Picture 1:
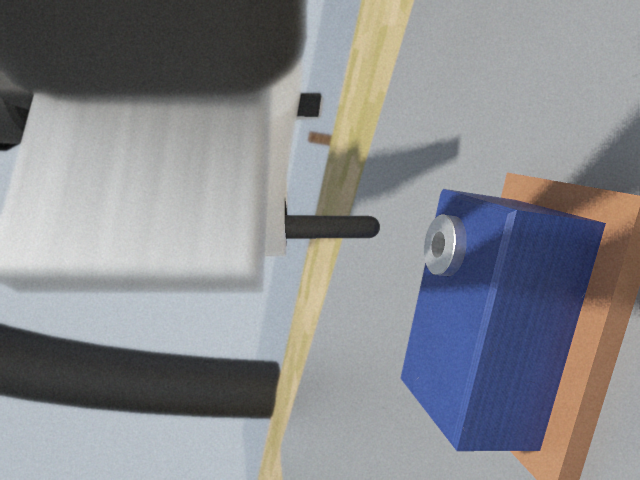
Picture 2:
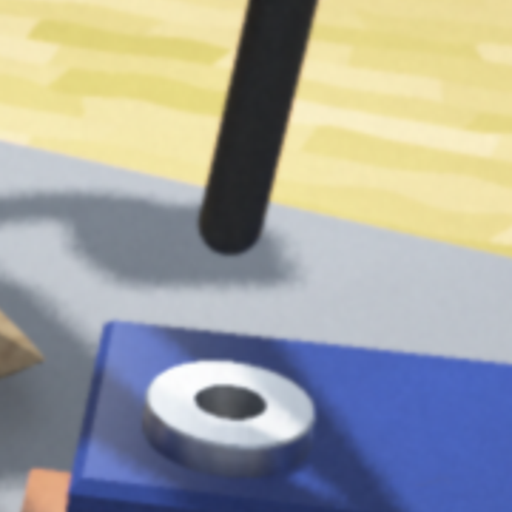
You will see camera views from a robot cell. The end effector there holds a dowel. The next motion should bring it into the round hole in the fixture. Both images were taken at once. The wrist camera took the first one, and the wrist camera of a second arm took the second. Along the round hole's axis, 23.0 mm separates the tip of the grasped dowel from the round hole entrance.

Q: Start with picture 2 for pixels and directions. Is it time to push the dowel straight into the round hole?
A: No. Tilt the dowel's back end 5.8° left and 3.7° to the near side, pivoting on its tip. Move the dowel 3.2 mm right and 3.1 mm to the far side. Then guide it straight in.

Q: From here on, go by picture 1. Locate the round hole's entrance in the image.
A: (438, 244)

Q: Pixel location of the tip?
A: (379, 227)

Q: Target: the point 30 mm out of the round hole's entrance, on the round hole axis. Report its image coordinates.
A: (361, 235)

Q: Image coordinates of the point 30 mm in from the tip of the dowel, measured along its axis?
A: (298, 226)

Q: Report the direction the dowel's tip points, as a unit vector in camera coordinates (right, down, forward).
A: [0.95, -0.01, 0.30]

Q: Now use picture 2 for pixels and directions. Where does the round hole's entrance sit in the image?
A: (230, 401)

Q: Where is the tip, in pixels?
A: (223, 252)

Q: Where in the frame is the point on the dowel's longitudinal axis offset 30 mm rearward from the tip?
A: (278, 20)

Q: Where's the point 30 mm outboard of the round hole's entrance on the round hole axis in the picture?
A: (257, 194)

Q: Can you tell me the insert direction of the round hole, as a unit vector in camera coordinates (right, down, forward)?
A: [-0.02, 0.87, 0.49]

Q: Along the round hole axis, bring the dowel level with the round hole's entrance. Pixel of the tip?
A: (204, 410)

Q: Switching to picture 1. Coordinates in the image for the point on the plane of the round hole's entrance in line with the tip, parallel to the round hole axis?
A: (436, 234)

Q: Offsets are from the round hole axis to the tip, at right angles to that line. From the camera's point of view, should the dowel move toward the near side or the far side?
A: Toward the near side.
